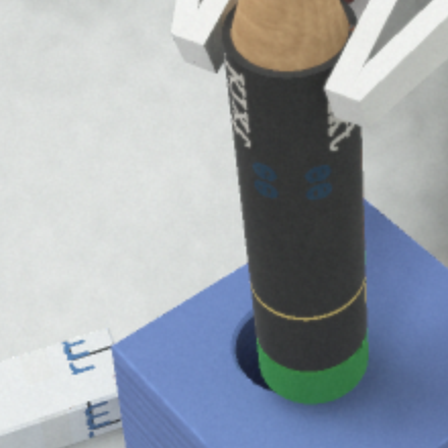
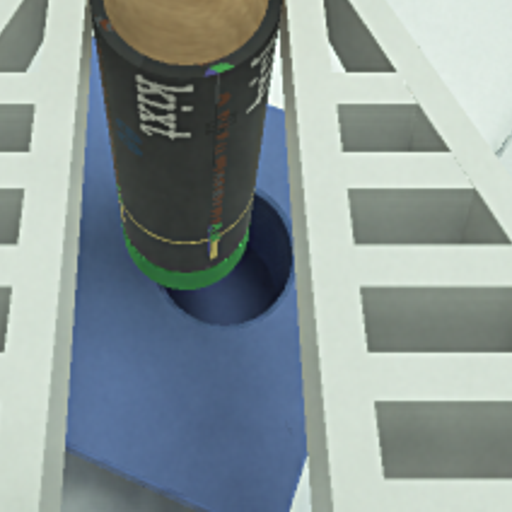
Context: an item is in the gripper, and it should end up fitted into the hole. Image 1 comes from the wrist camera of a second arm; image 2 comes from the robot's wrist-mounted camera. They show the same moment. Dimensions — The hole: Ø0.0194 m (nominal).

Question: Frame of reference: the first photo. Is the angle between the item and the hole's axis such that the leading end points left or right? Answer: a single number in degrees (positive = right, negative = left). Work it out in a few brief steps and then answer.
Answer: Leading end at [314, 360]
50 mm back along its center line: [299, 154]
If it were straight, that would be at [310, 136]
The difference has a component of 12.1 px left
At about 7.15 px/mm, that's 12.1 / 7.15 = 1.7 mm
Its back end leans asin(1.7 / 50) = 2° that way, so its leading end points right
Answer: 2

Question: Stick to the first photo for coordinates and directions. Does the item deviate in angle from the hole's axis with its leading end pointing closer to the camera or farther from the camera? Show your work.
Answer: If it were straight, the item would be seen about 38° from end-on
It's seen about 35° from end-on
Its back end leans 38 - 35 = 3° closer to the camera, so its leading end points farther from the camera
Answer: Farther

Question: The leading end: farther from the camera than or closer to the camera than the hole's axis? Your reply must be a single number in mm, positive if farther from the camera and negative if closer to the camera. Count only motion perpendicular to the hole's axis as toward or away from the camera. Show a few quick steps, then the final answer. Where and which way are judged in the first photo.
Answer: Leading end at [314, 360], hole at [294, 343]
Gap along the axis ≈ 2.0 mm
Pushed straight in, it lands at [314, 368]
Its miss has a component of 25.9 px closer to the camera
Scale that way ≈ 4.85 px/mm
Offset = 25.9 / 4.85 = 5.3 mm
Answer: -5.3

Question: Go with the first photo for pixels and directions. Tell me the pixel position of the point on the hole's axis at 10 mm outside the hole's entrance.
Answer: [293, 303]

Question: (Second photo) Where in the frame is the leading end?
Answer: [185, 227]

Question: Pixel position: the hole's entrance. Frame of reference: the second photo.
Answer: [224, 252]

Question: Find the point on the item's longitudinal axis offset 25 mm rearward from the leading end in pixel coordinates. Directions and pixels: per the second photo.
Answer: [185, 168]

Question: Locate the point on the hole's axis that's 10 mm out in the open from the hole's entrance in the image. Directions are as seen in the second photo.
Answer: [226, 237]

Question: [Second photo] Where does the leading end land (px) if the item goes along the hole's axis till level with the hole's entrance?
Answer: [185, 230]

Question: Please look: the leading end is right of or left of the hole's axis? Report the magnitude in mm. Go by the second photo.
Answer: 5.4 mm left

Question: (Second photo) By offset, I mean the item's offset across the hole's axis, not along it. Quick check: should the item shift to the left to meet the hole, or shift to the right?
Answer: It should shift to the right.

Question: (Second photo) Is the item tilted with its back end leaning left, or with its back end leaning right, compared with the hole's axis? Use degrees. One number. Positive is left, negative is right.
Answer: 0

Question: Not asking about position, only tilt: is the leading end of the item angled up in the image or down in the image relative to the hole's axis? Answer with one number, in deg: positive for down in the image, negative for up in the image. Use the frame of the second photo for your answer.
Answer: 4

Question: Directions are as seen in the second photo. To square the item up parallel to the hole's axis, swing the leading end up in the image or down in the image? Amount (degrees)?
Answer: 4° up
